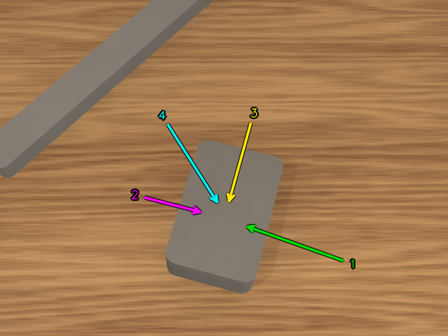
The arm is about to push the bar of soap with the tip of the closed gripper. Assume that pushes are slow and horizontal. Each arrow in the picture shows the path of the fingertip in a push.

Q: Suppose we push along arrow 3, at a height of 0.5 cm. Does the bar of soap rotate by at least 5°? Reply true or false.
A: false
